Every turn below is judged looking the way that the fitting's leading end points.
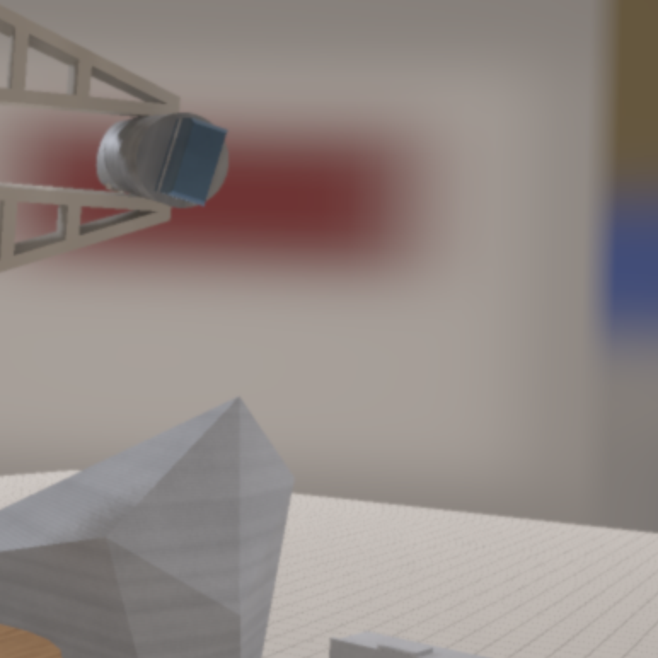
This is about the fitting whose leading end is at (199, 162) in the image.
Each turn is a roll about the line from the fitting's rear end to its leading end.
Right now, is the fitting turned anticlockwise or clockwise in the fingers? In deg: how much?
13° anticlockwise

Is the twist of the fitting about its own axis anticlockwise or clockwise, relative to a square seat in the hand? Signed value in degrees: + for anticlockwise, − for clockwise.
13
